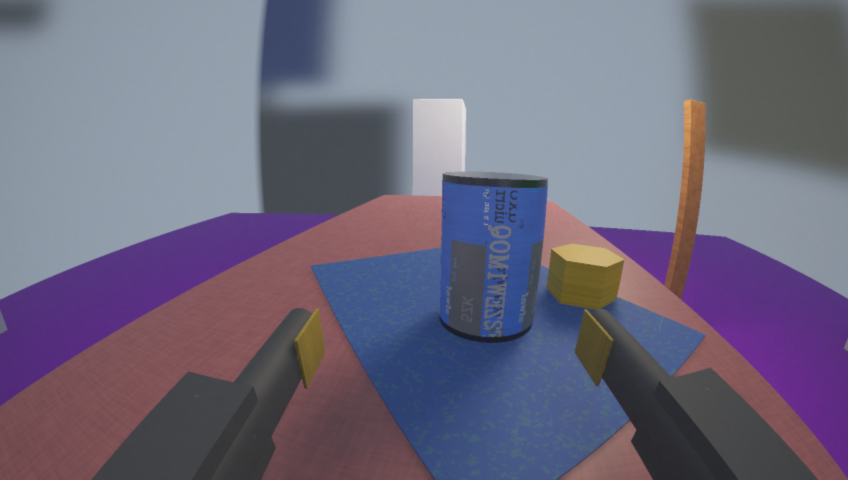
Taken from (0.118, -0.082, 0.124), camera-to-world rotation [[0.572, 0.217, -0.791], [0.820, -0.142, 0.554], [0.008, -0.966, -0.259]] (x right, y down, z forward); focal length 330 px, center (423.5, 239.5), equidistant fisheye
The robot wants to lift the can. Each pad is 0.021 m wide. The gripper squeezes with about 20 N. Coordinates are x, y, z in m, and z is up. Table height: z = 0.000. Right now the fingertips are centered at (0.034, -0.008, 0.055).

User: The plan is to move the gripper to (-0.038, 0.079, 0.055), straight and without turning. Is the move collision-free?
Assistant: Yes.

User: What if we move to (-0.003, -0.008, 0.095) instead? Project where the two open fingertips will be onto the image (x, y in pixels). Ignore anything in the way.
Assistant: (290, 220) and (522, 222)

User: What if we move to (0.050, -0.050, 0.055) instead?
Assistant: (226, 378) and (553, 395)
